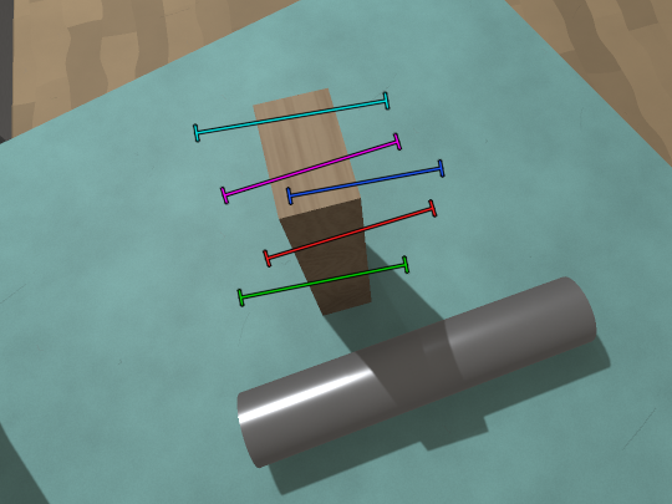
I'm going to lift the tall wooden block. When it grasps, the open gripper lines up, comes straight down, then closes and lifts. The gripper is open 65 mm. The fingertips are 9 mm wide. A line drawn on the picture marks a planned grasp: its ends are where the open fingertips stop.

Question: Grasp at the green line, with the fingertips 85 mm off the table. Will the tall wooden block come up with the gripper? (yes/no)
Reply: no
